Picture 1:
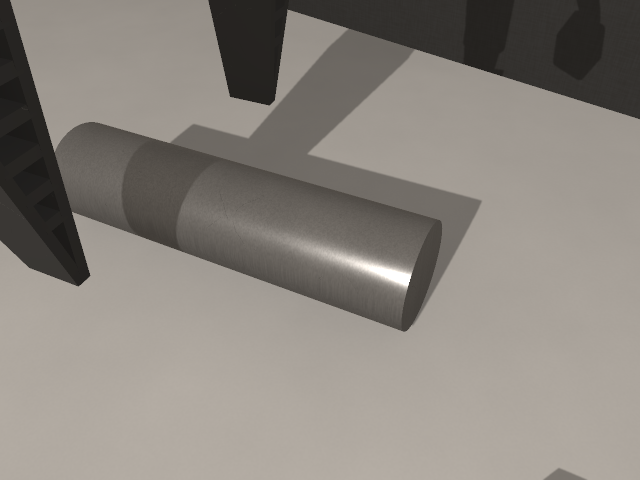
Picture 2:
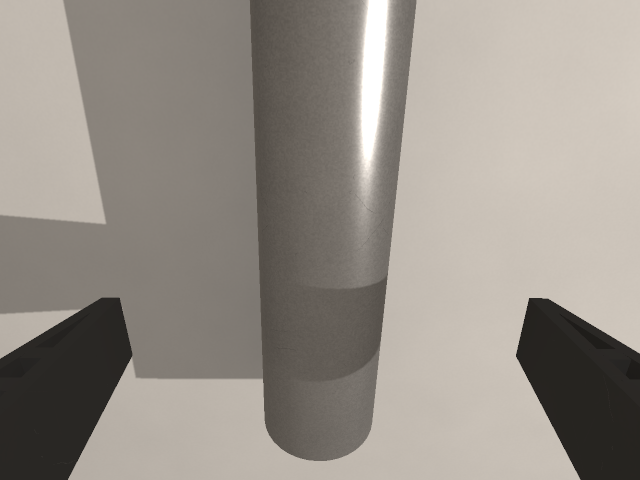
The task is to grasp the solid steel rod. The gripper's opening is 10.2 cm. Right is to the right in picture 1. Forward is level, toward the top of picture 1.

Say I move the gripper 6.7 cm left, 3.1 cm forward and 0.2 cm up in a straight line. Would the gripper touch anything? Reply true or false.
false
